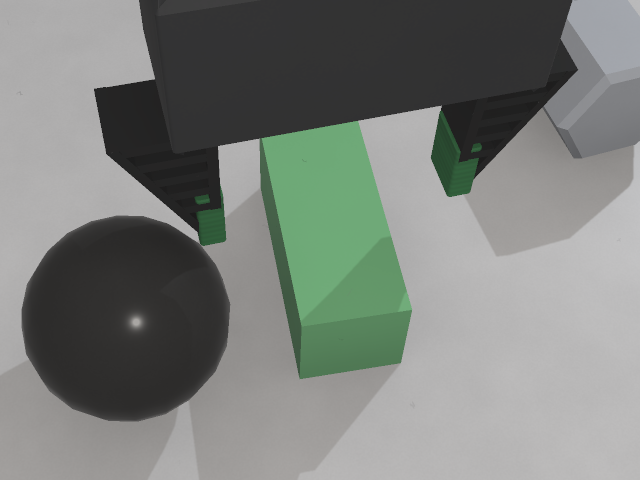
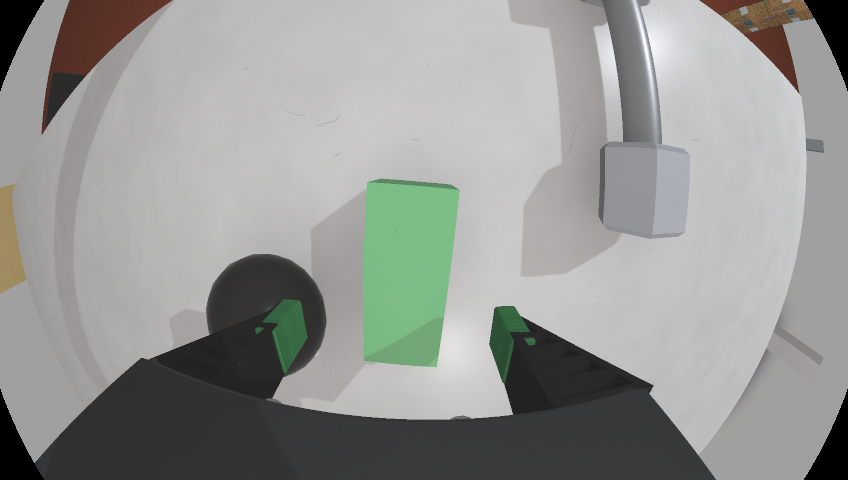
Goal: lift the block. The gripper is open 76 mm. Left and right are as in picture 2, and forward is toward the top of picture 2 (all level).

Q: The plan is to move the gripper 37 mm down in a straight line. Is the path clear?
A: No
